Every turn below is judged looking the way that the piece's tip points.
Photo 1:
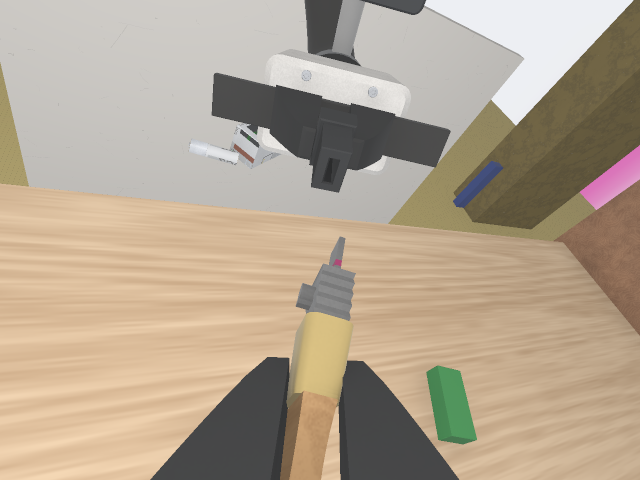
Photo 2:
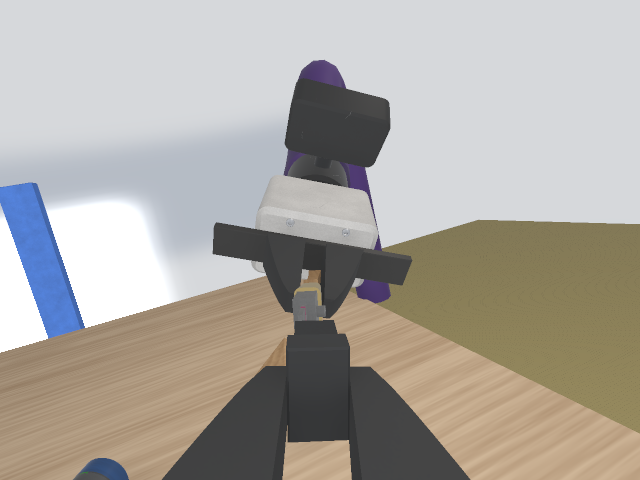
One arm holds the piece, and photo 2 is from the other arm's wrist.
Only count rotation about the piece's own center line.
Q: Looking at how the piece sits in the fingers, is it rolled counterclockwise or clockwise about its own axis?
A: clockwise
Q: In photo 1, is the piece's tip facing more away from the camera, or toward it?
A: away
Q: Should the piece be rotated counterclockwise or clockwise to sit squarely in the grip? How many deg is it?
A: 14 degrees counterclockwise
